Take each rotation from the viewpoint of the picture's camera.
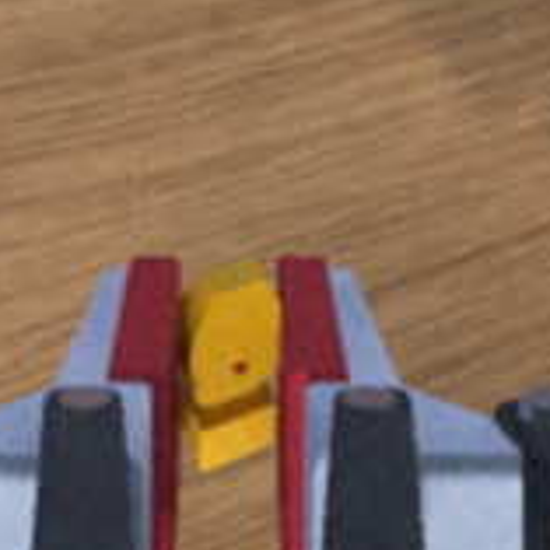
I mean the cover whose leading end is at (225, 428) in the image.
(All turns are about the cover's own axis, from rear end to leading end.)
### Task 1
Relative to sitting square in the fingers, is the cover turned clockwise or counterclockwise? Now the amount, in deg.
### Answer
counterclockwise, 23°
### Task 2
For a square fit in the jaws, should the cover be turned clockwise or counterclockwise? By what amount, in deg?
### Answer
clockwise, 23°
